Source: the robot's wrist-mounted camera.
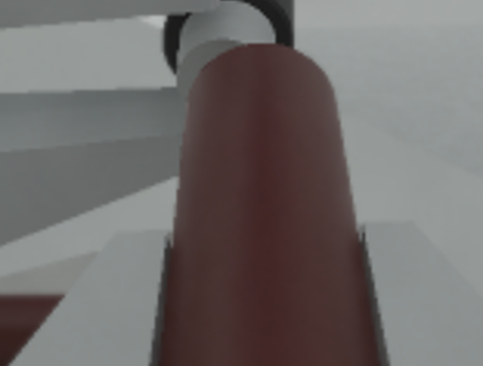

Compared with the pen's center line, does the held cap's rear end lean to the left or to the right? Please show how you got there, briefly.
Leading end at [261, 109]
30 mm back along its center line: [266, 276]
If it were straight, that would be at [254, 276]
The difference has a component of 12.4 px to the right
At about 11.16 px/mm, that's 12.4 / 11.16 = 1.1 mm
Its rear end leans asin(1.1 / 30) = 2° that way, so its leading end points to the left
Final answer: Right
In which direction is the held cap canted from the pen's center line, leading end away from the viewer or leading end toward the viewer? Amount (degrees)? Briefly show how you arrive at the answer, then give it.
Leading end at [261, 109]
30 mm back along its center line: [266, 276]
If it were straight, that would be at [254, 276]
The difference has a component of 1.1 px toward the viewer
At about 9.29 px/mm, that's 1.1 / 9.29 = 0.1 mm
Its rear end leans asin(0.1 / 30) = 0° that way
Final answer: 0°
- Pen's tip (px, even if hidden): [219, 109]
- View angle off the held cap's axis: 29°
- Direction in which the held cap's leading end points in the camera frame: [-0.03, -0.34, 0.94]
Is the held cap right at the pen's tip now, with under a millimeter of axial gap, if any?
Yes
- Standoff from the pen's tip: 0.5 mm
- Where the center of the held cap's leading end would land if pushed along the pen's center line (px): [261, 107]
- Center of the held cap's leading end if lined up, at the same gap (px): [219, 111]
